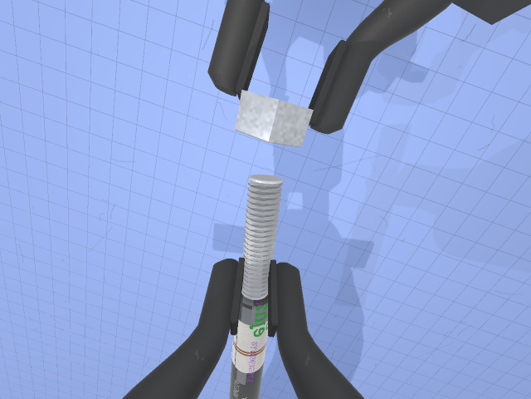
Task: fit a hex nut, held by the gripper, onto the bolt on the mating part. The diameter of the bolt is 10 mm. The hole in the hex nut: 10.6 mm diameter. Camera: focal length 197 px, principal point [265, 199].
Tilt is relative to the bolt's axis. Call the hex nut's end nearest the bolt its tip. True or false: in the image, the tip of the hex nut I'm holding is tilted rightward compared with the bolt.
False
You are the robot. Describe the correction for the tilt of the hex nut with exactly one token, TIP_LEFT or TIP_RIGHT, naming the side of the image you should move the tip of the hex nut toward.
TIP_RIGHT
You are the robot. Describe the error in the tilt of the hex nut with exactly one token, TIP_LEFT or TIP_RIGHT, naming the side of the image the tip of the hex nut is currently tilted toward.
TIP_LEFT
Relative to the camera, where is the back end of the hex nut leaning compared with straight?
Toward the camera
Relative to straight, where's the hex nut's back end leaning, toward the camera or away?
It's leaning toward the camera.
